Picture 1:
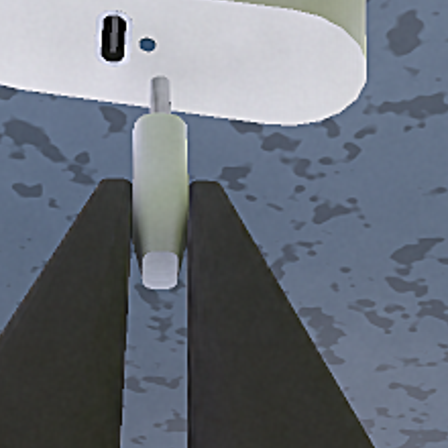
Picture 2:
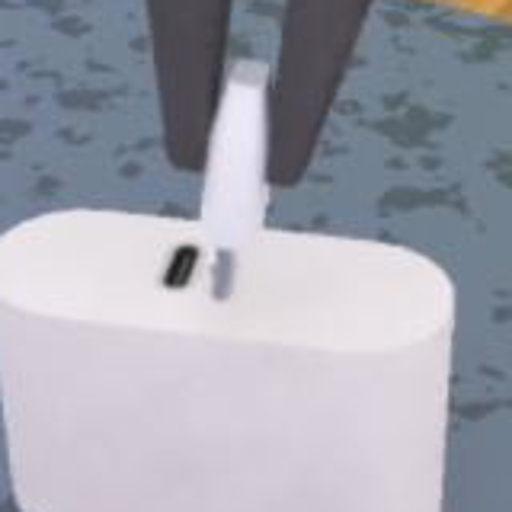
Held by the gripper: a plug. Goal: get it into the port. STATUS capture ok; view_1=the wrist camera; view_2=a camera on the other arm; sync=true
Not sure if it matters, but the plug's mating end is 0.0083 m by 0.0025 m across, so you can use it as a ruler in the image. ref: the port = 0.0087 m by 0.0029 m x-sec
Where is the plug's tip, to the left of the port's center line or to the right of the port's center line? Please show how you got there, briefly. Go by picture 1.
Tip at (159, 98), port at (113, 38)
Gap along the axis ≈ 2.9 mm
Pushed straight in, it lands at (162, 80)
Its miss has a component of 55.2 px to the right
Scale that way ≈ 8.07 px/mm
Offset = 55.2 / 8.07 = 6.8 mm
Final answer: Right

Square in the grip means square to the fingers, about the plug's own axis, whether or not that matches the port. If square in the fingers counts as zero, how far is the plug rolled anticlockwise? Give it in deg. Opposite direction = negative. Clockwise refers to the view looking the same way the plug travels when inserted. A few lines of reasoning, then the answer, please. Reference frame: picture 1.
Across its tip, its midline runs from (149, 98) to (169, 98)
Square in the fingers, that would run from (149, 98) to (169, 98)
So it's rolled about 0°
Final answer: 0

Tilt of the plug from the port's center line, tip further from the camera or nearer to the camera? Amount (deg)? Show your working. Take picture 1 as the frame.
Tip at (159, 98)
20 mm back along its center line: (160, 234)
If it were straight, that would be at (138, 242)
The difference has a component of 9.9 px nearer to the camera
At about 5.14 px/mm, that's 9.9 / 5.14 = 1.9 mm
Its rear end leans asin(1.9 / 20) = 5° that way, so its tip points further from the camera
Final answer: 5° further

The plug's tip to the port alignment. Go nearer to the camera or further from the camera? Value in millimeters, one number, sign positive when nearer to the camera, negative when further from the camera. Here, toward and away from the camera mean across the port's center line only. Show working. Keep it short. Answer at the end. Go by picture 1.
Picture 1: tip at (159, 98), port at (113, 38)
Picture 2: tip at (225, 283), port at (181, 266)
Let g be the gap along the axis, d the offset away from picture 1's camera, and s the offset to the right in picture 1
s ≈ 6.8 mm
In picture 1 it looks 6.1 mm out along the axis: 0.75 g + 0.66 d - 0.02 s = 6.1
In picture 2 it looks -2.0 mm out along the axis: 0.83 g - 0.53 d - 0.17 s = -2.0
Solving: g = 2.9 mm, d = 6.1 mm
Final answer: 6.1

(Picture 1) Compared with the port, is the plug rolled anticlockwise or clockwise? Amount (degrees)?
3° anticlockwise

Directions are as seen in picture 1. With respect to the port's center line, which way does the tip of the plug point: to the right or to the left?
Left
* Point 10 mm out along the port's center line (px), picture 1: (100, 103)
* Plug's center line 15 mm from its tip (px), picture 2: (240, 159)
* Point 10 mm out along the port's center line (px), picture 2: (177, 189)
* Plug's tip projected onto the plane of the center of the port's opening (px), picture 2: (225, 306)

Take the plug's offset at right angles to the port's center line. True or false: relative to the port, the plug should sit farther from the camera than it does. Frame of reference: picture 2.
True
